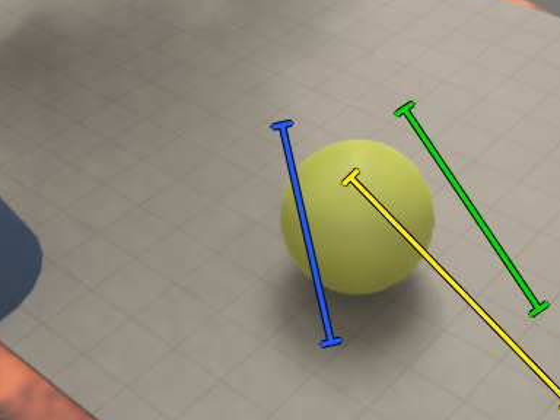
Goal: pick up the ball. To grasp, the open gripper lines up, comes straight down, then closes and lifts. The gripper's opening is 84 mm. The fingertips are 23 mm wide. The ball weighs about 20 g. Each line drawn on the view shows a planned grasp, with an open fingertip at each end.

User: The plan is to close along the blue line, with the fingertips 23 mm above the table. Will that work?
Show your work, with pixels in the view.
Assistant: Open fingertips: (282, 125) and (331, 342)
Way in: clear.
The fingers overlap it by 17 mm from their tips.
Width at the pads: 37 mm
Once gripped, the pads press on it about 15° from head-on.
Weight: about 20 g
Center of mass: (356, 217), 11 mm horizontally from the middle of where it's gripped
The pads can hold that.
Answer: Yes.
